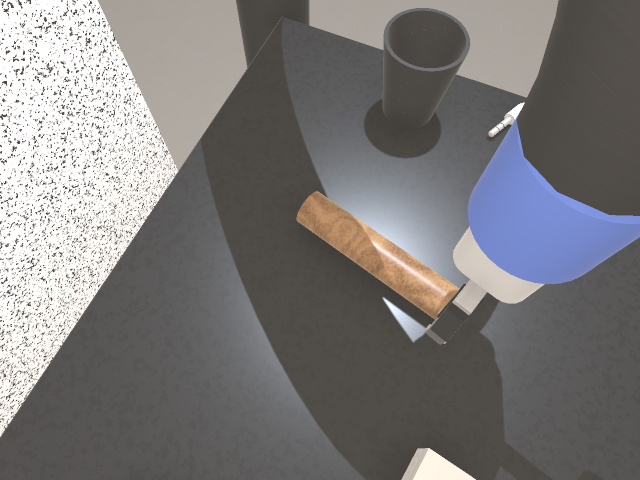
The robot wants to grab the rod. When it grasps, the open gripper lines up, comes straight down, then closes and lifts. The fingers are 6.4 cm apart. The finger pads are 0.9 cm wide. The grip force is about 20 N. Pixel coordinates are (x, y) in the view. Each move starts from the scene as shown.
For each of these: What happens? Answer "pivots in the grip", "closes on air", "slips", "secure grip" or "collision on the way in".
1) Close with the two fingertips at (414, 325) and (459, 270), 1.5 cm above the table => secure grip
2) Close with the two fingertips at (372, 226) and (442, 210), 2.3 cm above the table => collision on the way in
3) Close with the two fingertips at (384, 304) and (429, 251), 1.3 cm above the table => secure grip
